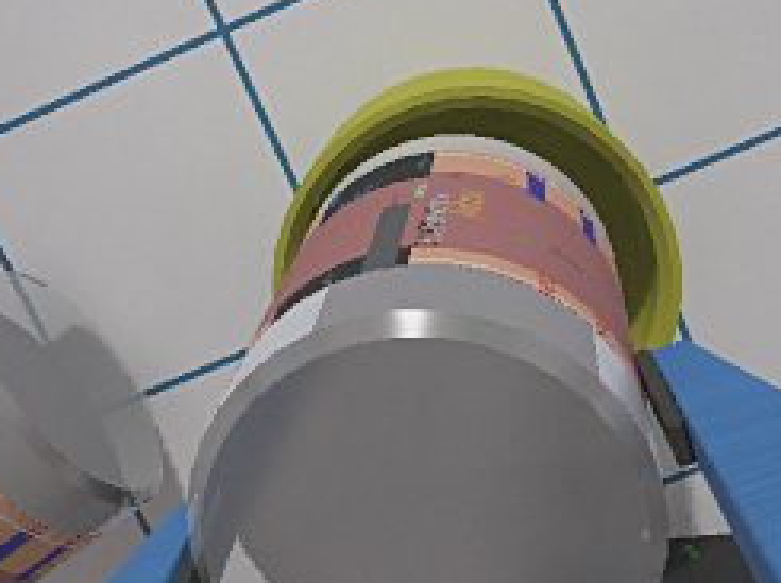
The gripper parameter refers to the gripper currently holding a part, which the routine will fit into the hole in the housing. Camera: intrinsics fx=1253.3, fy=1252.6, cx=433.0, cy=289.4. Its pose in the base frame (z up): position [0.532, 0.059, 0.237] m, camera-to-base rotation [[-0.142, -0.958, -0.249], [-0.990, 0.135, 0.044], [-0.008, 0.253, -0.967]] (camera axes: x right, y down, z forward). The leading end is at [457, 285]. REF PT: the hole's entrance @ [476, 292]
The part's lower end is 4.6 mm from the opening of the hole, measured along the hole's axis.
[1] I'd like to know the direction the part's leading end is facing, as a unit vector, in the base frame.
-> [0.09, -0.07, -0.99]

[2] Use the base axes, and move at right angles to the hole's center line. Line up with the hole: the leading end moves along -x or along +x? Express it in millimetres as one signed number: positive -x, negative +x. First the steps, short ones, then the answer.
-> Move right ≈ 3.2 mm, along [-0.14, -0.99, 0.00]
Move down in the image ≈ 2.3 mm, along [-0.99, 0.14, 0.00]
x: 3.2 × -0.14 + 2.3 × -0.99 = -2.7 mm
So: +2.7

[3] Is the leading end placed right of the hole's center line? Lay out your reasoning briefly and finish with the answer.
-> Leading end at [457, 285], hole at [476, 292]
Gap along the axis ≈ 4.6 mm
Pushed straight in, it lands at [457, 278]
Its miss has a component of 19.5 px left
Scale that way ≈ 6.05 px/mm
Offset = 19.5 / 6.05 = 3.2 mm
So: No

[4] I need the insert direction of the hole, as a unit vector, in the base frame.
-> [0.00, 0.00, -1.00]

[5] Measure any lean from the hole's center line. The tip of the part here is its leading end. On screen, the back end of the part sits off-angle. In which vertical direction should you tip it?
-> Up

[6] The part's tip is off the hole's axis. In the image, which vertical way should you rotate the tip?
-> Down

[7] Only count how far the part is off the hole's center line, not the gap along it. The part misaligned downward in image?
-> No

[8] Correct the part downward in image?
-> Yes

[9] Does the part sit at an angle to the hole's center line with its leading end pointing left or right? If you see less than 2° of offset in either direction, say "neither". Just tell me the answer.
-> Right
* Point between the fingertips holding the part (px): [432, 438]
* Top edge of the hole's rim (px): [478, 108]
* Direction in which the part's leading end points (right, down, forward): [0.06, -0.35, 0.93]
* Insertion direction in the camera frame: [0.01, -0.25, 0.97]
